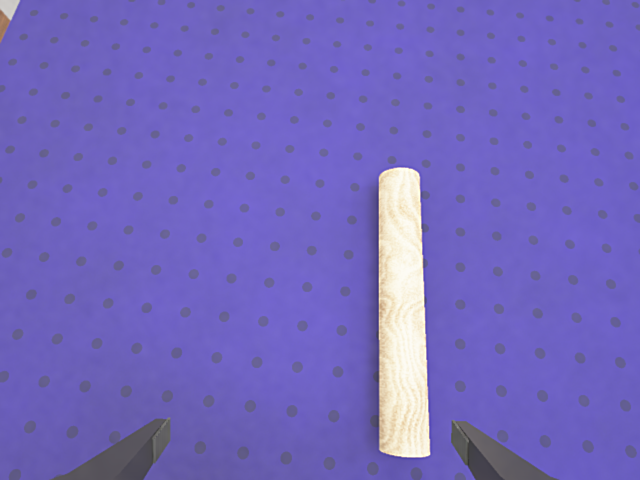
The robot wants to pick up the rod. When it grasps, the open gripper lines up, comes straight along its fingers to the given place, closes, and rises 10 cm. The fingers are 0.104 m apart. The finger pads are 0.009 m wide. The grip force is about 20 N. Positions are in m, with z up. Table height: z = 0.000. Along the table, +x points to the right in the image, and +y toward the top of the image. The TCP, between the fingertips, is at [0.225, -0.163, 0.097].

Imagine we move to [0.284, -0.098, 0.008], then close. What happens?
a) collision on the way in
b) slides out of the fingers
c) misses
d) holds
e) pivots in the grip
d
